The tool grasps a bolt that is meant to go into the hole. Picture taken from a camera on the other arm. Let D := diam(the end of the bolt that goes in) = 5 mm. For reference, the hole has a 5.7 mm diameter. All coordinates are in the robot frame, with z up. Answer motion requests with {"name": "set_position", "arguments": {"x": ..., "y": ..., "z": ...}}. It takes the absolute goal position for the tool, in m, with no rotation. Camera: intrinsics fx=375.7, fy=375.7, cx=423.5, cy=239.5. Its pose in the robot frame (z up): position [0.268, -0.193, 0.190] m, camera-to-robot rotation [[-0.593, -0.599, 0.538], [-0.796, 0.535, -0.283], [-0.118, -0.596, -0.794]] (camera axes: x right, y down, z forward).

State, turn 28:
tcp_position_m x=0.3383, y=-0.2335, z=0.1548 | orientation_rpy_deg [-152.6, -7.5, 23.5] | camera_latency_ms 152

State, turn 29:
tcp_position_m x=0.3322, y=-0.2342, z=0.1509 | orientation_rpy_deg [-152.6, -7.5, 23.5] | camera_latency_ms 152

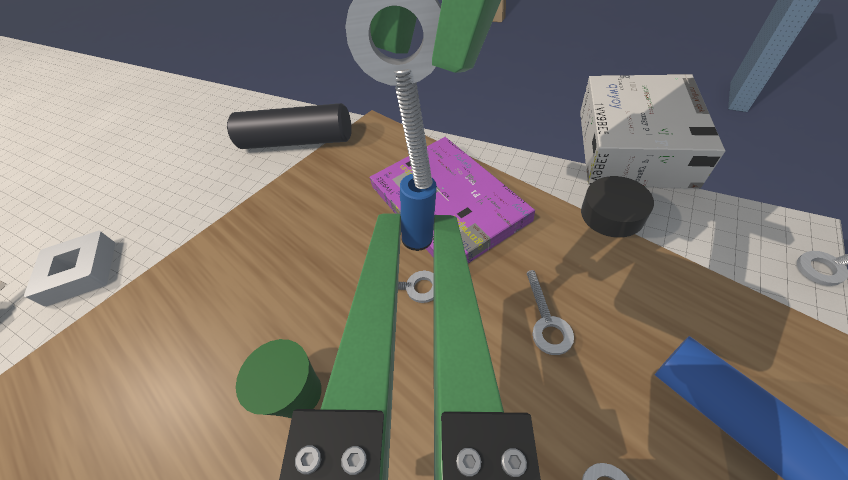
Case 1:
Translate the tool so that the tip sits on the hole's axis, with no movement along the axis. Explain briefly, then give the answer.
Now at x=0.3322, y=-0.2342, z=0.1509
Move by x=0.0010, y=0.0010, z=0.0002
x: 0.3322 + 0.0010 = 0.3332
y: -0.2342 + 0.0010 = -0.2332
z: 0.1509 + 0.0002 = 0.1511
Answer: {"name": "set_position", "arguments": {"x": 0.3332, "y": -0.2332, "z": 0.1511}}
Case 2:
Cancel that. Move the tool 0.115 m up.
{"name": "set_position", "arguments": {"x": 0.3322, "y": -0.2342, "z": 0.2659}}
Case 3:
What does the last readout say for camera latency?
152 ms
